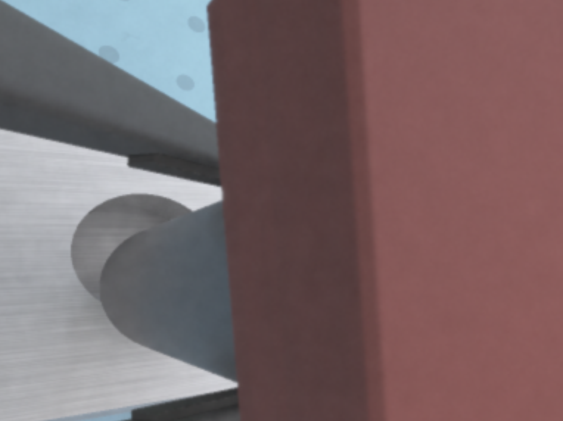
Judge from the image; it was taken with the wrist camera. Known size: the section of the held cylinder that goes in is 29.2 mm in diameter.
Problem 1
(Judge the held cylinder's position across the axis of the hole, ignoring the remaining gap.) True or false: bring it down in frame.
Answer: False

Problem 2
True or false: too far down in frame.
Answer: True

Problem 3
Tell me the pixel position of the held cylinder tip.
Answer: x=178, y=289

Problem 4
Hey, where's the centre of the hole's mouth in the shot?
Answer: x=149, y=255

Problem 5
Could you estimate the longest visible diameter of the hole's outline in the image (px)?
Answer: 147 px

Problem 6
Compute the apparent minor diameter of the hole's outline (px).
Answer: 122 px

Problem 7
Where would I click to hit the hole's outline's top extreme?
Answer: x=148, y=193

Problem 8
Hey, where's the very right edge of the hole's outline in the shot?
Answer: x=217, y=257

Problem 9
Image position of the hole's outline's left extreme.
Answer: x=70, y=252

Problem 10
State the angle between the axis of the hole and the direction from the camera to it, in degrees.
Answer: 10°

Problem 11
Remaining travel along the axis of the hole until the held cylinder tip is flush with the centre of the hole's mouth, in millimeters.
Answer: Unclear when looking along the axis: roughly 0 to 18 mm. A side view would help.

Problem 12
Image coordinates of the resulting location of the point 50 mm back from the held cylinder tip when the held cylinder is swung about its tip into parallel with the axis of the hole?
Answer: x=249, y=289

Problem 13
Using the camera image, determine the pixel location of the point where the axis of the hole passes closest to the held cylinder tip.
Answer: x=162, y=252

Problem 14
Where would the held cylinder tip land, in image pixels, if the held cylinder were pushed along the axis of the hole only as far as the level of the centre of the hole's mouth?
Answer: x=164, y=288
